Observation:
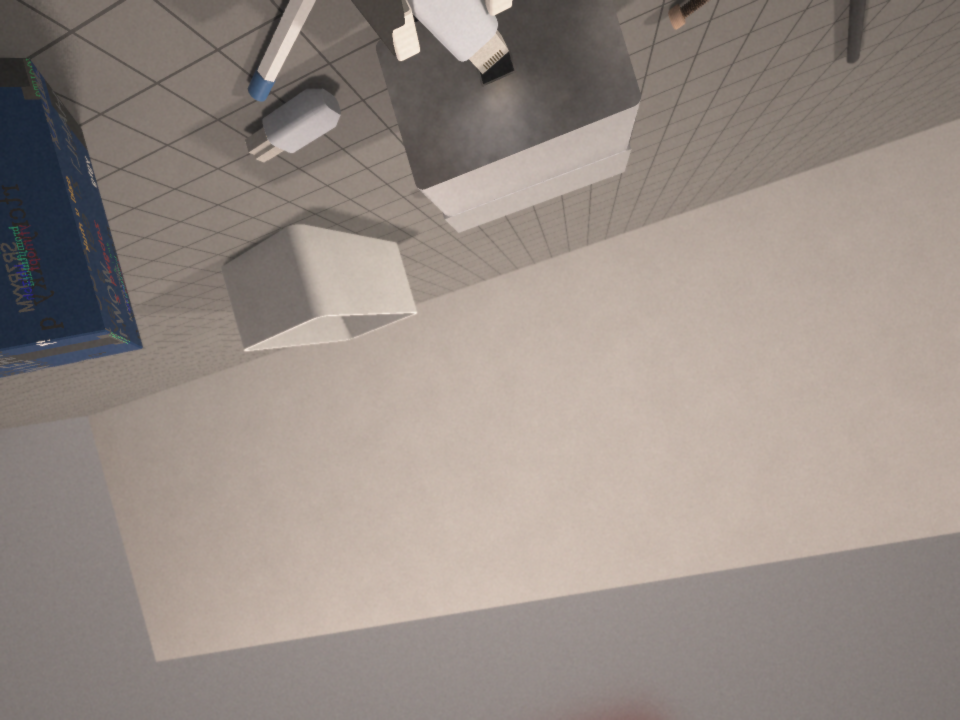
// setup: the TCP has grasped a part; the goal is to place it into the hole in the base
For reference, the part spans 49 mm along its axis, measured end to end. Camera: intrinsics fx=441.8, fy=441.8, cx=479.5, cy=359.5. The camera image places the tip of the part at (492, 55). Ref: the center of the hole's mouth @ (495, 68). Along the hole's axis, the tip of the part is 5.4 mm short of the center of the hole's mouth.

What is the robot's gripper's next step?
Swing the part's rear end 15° right, pivoting on its tip. Twist it 9° clockwise, as seen from its rear end. Shift the part 1.5 mm to the near side. Then push it straight in.
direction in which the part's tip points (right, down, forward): [0.45, -0.10, 0.89]
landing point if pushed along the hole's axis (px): (494, 64)
